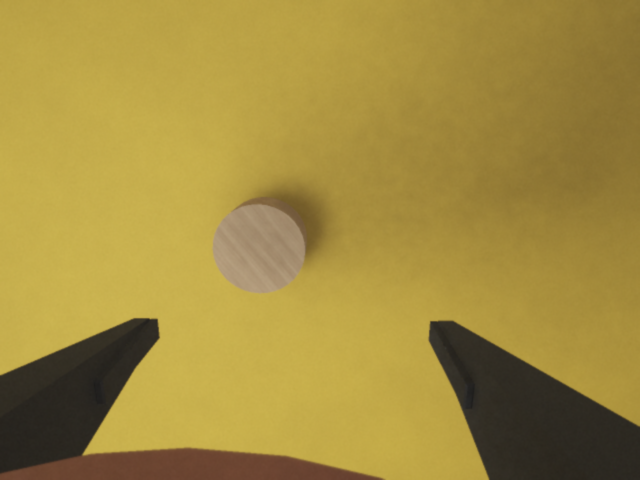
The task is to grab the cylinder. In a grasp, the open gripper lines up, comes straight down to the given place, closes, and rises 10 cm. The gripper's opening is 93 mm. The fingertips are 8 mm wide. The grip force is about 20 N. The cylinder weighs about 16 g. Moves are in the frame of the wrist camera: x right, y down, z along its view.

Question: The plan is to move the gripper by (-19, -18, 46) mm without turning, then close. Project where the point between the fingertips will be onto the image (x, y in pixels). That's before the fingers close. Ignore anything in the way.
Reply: (260, 268)

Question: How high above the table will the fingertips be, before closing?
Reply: 16 mm

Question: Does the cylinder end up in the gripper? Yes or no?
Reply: Yes
